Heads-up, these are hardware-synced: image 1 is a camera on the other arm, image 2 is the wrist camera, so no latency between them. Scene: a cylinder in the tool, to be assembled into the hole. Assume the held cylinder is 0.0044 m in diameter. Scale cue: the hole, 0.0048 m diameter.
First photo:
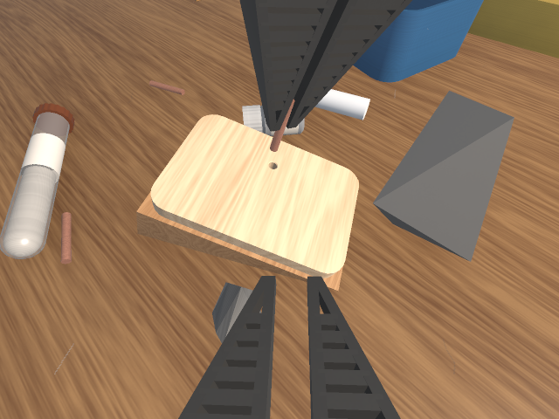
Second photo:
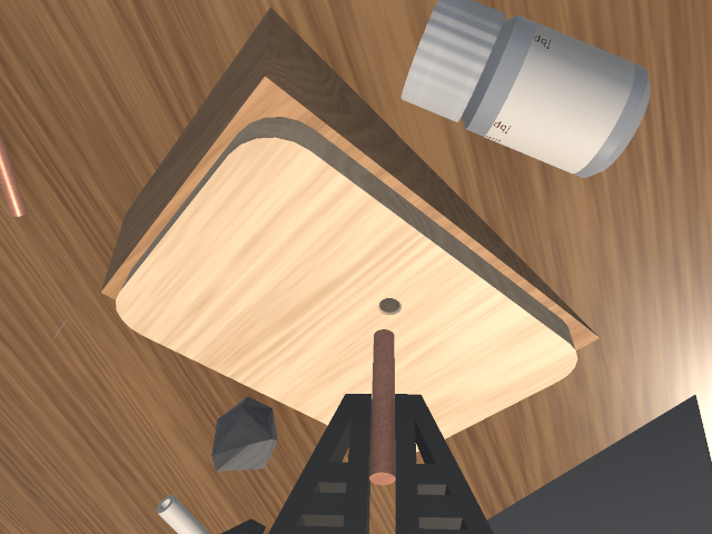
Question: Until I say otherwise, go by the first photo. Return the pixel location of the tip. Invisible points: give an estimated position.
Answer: x=273, y=148
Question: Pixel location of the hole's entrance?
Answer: x=272, y=165
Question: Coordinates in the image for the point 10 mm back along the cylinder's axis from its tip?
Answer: x=278, y=135
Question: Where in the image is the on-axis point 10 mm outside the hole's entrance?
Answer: x=277, y=153
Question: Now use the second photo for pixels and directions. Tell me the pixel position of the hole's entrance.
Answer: x=389, y=306
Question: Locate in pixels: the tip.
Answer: x=384, y=336
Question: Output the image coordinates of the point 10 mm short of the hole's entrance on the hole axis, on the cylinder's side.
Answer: x=389, y=340
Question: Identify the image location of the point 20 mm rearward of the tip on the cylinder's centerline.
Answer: x=383, y=418
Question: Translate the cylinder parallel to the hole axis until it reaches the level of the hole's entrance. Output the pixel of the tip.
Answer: x=384, y=298
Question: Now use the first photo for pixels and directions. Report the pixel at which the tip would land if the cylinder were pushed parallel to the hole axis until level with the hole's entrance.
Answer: x=269, y=161
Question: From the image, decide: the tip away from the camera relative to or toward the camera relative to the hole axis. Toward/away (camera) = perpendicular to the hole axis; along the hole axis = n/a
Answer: away
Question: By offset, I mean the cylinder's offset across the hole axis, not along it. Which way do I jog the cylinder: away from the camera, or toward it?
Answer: toward
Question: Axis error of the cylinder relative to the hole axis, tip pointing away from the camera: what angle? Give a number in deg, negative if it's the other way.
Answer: -1
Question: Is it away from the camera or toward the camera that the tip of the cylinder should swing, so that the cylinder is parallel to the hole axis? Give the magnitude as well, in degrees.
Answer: 1° away
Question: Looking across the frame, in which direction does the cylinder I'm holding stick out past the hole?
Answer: To the left.
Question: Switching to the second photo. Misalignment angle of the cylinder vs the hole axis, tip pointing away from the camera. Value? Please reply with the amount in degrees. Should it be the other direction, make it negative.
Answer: +1
